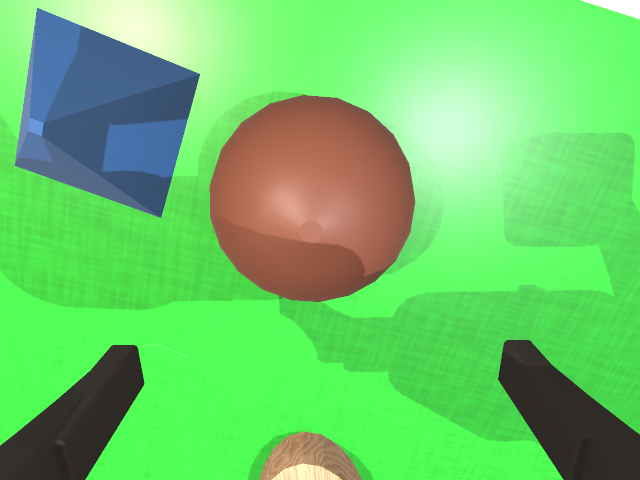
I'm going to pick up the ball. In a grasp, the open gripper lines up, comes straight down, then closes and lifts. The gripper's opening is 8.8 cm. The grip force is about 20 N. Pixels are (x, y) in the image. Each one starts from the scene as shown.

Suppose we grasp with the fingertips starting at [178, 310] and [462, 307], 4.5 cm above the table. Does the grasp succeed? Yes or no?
No

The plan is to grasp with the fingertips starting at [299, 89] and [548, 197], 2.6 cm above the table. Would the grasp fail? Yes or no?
Yes

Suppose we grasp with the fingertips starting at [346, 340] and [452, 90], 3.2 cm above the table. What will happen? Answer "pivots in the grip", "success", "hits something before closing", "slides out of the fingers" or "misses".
slides out of the fingers

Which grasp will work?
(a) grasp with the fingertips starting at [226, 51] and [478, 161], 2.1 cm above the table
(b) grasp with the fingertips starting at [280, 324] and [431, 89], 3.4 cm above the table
(b)

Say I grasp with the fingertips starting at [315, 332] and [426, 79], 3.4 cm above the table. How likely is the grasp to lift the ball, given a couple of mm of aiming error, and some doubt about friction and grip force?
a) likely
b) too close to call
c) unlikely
b

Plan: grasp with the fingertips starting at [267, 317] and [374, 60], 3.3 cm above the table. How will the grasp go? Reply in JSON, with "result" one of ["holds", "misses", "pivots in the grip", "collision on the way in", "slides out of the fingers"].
{"result": "holds"}

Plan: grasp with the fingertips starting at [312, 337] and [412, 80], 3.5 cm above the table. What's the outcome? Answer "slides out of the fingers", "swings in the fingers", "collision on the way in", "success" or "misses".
success

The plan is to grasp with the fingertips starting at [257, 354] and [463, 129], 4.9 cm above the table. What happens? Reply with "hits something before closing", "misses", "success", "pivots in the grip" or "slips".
slips
